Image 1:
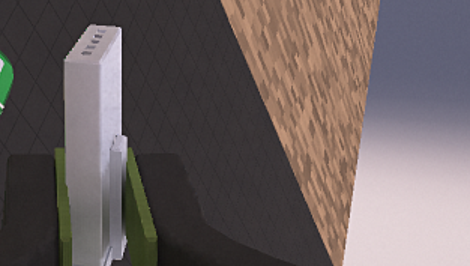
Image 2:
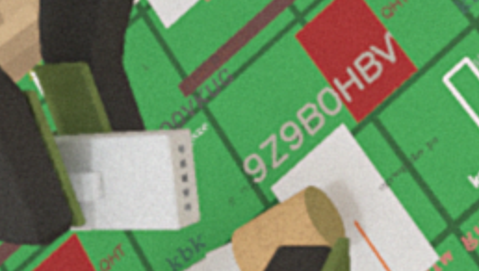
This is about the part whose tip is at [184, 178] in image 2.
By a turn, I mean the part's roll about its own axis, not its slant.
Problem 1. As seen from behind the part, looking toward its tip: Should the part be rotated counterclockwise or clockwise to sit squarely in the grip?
Clockwise
